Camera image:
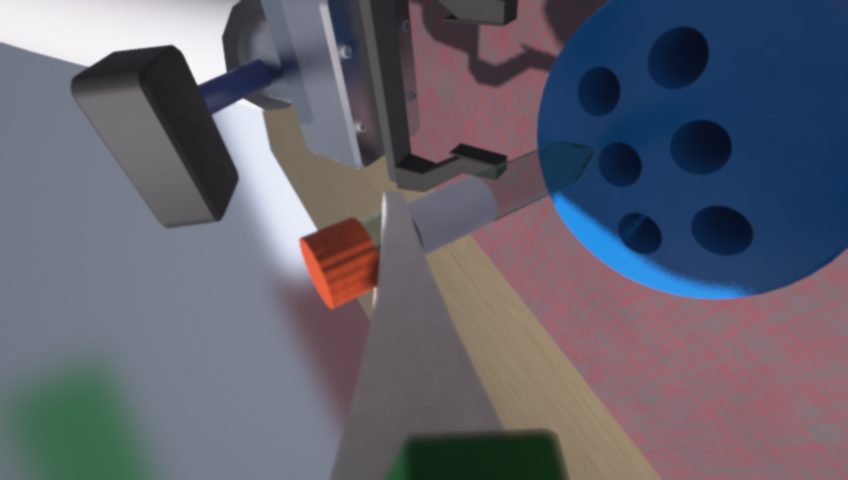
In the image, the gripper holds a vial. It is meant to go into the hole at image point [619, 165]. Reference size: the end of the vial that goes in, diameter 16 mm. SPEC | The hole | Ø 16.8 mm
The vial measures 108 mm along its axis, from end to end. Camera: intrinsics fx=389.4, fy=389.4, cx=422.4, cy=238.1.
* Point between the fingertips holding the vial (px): (387, 227)
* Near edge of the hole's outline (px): (639, 156)
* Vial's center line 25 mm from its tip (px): (542, 172)
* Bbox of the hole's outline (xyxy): [598, 142, 641, 187]
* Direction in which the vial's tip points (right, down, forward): [0.83, -0.38, 0.42]
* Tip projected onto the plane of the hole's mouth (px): (595, 148)
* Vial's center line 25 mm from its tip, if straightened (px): (542, 172)
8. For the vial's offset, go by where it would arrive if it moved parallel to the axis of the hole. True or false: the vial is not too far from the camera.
False
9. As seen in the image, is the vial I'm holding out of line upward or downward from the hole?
upward
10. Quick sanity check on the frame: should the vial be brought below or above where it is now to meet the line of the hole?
Below
